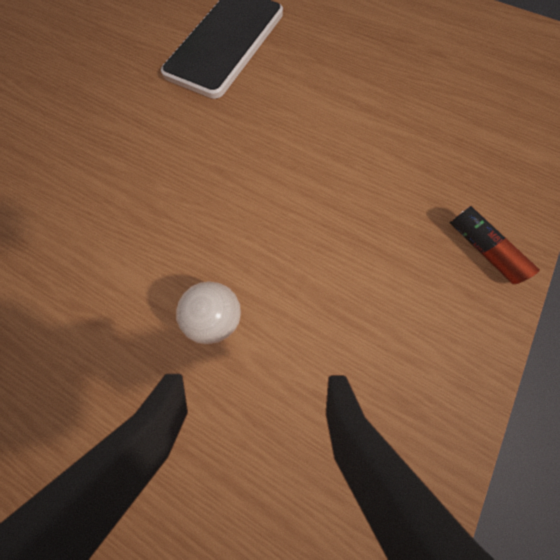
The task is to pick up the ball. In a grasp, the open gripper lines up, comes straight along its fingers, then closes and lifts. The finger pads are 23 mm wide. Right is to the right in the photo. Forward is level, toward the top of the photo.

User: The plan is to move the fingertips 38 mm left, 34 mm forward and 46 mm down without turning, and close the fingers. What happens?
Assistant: It's held firmly, and lifts cleanly.

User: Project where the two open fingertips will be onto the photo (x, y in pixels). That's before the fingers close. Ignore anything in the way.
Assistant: [159, 327] and [255, 328]

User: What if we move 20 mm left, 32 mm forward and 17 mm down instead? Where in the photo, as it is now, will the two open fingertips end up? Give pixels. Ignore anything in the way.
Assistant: [166, 327] and [282, 328]

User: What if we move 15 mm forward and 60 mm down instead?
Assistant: [219, 358] and [311, 359]

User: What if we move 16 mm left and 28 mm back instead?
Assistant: [141, 466] and [292, 469]

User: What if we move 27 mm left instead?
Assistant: [126, 394] and [266, 396]

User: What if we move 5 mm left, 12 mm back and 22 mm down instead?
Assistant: [189, 413] and [311, 415]

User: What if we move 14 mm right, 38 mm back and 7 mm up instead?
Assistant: [204, 504] and [370, 507]
